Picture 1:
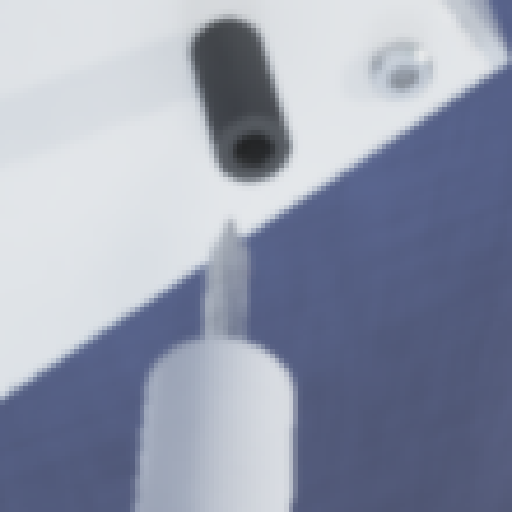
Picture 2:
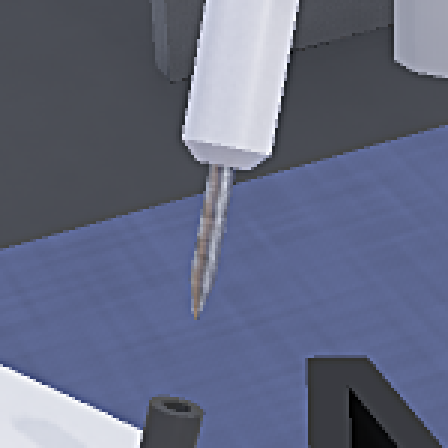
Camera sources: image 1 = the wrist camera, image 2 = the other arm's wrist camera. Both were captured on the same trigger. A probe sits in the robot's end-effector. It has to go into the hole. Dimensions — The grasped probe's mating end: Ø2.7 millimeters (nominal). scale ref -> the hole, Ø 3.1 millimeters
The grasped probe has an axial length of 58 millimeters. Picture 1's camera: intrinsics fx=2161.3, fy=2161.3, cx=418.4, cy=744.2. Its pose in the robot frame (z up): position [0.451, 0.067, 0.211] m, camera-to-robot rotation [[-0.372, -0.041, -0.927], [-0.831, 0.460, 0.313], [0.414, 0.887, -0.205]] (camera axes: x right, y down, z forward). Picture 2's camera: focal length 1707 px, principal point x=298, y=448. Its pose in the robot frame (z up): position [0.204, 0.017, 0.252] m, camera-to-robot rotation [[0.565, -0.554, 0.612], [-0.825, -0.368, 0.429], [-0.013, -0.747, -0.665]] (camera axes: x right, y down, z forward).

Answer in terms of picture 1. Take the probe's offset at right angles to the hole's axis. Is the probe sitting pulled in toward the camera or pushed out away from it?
Pulled in toward the camera, 2 mm.
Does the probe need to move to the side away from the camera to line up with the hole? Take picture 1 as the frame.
Yes
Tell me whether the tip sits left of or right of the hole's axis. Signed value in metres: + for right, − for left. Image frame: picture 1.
-0.003
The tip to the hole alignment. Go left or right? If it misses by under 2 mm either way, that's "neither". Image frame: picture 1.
Right
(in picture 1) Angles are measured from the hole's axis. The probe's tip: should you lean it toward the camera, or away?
toward
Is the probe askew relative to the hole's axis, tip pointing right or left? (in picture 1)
Right
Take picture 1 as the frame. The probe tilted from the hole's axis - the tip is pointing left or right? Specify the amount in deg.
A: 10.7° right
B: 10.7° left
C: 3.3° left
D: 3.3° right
A
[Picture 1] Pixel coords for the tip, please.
x=231, y=219
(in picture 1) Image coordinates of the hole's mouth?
x=253, y=150
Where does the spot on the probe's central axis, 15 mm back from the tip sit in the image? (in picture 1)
x=222, y=360
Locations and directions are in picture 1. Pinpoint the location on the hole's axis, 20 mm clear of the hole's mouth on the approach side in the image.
x=301, y=332
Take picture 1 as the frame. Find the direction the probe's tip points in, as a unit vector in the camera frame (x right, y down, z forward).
[-0.02, -0.77, 0.64]
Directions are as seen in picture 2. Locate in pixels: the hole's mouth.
x=177, y=406
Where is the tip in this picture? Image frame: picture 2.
x=195, y=318
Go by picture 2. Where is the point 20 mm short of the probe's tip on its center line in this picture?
x=229, y=131
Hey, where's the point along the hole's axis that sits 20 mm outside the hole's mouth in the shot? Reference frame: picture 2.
x=218, y=226
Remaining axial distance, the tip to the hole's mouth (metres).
0.009 m
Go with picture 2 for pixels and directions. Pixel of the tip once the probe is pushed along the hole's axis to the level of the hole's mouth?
x=177, y=396
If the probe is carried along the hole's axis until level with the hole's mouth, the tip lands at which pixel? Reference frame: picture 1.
x=211, y=141
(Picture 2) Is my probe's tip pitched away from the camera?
No.
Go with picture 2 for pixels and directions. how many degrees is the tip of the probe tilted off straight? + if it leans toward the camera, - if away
+11.0°
